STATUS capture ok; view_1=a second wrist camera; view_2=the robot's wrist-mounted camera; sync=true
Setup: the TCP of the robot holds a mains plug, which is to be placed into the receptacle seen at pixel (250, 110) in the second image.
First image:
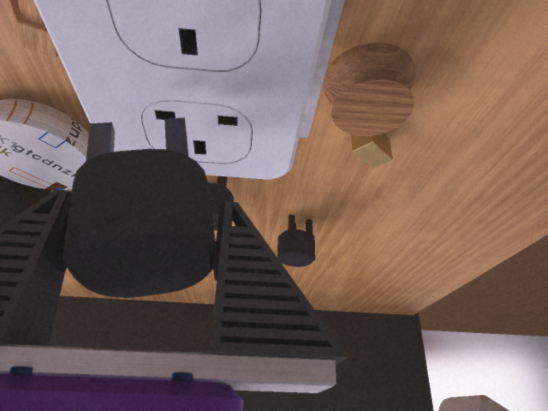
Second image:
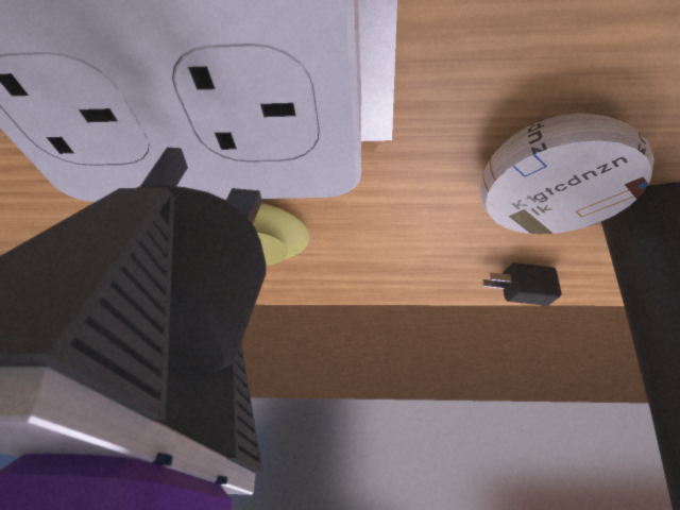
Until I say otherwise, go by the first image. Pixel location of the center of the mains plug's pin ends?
(144, 146)
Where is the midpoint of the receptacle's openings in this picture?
(198, 135)
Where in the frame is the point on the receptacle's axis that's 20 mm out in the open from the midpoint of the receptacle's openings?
(191, 179)
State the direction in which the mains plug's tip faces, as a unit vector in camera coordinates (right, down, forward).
[-0.20, -0.78, 0.59]
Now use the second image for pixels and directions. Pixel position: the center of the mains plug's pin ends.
(221, 191)
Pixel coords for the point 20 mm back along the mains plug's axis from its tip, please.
(194, 243)
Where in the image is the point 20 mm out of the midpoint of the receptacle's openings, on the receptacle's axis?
(240, 170)
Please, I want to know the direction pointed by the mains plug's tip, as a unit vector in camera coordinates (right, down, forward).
[0.18, -0.74, 0.65]
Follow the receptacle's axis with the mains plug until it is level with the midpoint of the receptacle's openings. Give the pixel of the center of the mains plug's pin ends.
(229, 151)
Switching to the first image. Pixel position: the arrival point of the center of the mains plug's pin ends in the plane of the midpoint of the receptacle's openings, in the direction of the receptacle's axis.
(152, 113)
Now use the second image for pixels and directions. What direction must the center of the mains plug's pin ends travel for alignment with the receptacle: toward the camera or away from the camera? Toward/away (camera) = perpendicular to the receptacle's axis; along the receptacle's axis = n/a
toward
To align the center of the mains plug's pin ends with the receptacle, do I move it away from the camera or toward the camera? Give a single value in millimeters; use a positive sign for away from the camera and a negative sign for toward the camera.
-18
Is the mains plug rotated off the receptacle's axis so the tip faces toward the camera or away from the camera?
away
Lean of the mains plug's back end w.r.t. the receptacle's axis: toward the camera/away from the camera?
toward
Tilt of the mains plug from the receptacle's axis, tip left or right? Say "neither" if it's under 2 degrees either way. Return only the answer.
right
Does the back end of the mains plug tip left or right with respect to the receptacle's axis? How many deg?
12 degrees left
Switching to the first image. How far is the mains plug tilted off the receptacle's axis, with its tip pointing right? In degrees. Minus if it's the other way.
-10
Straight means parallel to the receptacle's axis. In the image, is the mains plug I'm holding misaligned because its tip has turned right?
No
